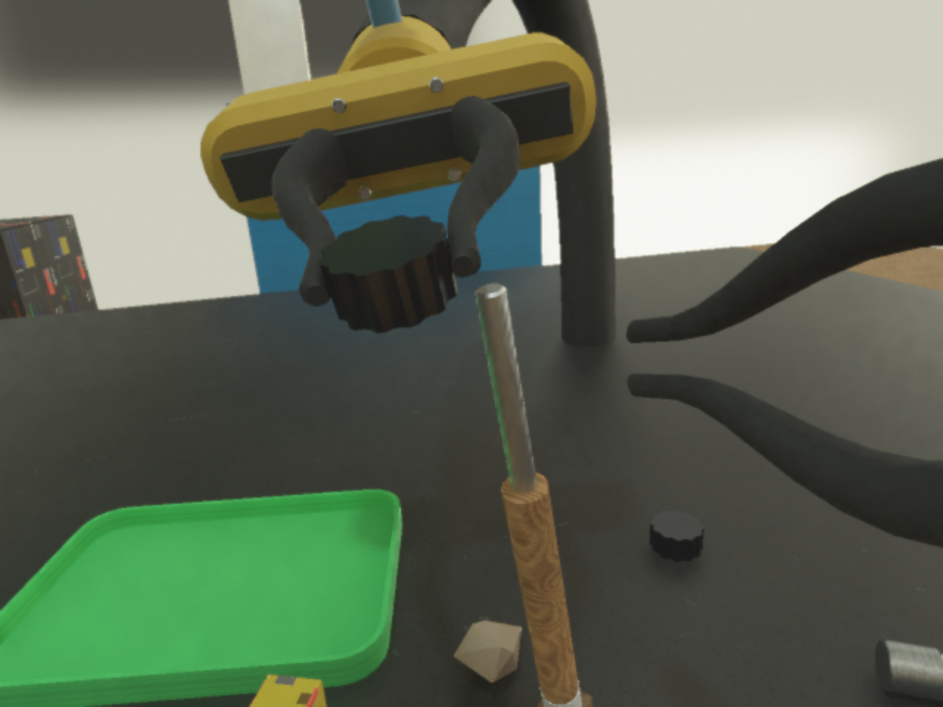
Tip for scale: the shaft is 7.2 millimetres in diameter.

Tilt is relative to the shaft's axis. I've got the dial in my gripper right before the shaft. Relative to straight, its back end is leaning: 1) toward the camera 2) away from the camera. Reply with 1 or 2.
1
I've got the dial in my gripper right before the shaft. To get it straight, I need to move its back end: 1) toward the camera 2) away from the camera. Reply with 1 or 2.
2
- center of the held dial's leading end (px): [398, 297]
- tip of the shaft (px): [489, 288]
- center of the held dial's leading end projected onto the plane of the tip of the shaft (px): [400, 309]
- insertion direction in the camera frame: [0.18, 0.87, 0.47]
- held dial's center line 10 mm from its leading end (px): [386, 258]
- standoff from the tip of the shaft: 3 mm
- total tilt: 7°
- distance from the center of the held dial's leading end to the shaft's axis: 21 mm
